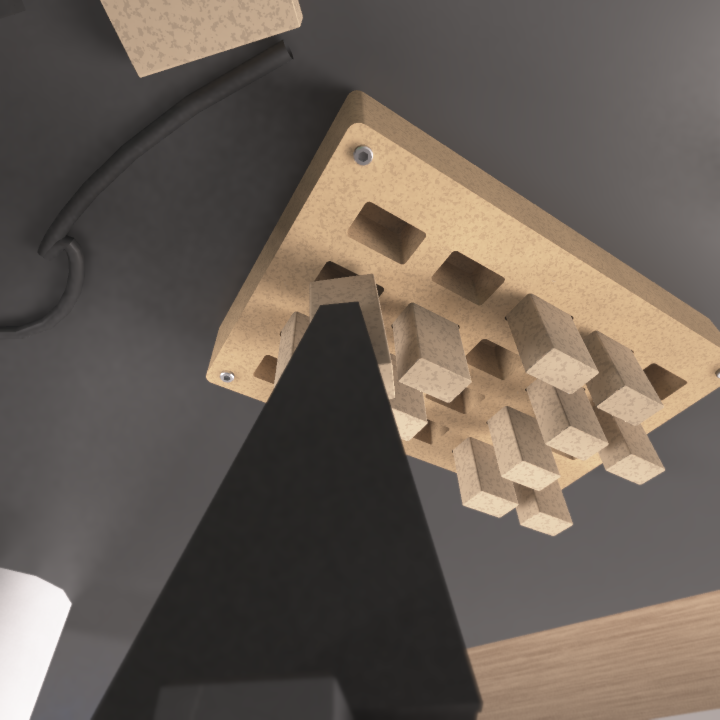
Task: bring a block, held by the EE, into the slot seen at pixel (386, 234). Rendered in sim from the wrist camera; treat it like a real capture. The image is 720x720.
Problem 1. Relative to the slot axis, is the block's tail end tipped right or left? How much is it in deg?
3° right

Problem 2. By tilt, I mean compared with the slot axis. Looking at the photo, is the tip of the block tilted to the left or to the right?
To the left.

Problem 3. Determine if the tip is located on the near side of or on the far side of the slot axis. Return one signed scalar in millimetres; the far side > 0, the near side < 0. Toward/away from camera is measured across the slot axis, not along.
+14.5

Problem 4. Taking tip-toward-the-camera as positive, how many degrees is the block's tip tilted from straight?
-5 degrees

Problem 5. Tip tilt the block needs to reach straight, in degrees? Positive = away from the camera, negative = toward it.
-5°

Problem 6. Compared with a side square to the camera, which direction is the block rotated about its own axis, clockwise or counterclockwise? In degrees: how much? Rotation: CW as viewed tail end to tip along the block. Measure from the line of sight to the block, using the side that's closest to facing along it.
3° counterclockwise

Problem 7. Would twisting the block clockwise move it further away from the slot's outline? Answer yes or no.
No

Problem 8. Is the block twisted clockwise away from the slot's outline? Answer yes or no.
No
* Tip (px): (343, 293)
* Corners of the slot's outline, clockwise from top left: (367, 199), (428, 234), (403, 265), (344, 234)
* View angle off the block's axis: 31°
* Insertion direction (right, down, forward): [-0.02, -0.69, 0.73]
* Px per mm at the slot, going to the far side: 3.7
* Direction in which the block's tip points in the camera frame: [-0.08, -0.61, 0.79]
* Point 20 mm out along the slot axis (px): (391, 282)
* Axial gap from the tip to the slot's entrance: 3.2 mm
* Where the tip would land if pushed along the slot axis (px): (344, 286)
